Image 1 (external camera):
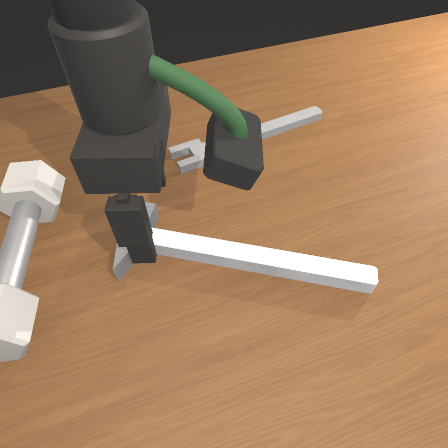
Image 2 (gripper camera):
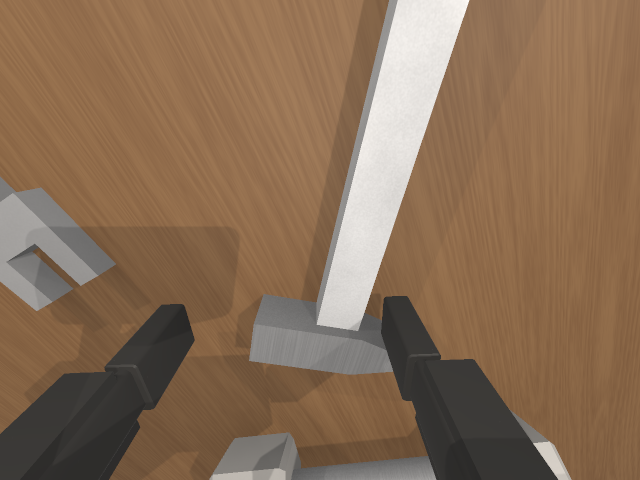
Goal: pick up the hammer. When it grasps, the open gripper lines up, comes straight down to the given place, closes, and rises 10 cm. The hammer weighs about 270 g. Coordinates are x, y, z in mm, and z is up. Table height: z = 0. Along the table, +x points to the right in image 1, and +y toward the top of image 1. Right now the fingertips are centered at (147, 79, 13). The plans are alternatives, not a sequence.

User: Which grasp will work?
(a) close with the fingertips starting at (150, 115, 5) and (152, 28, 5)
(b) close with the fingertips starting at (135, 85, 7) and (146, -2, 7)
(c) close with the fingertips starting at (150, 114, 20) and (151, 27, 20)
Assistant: (a)
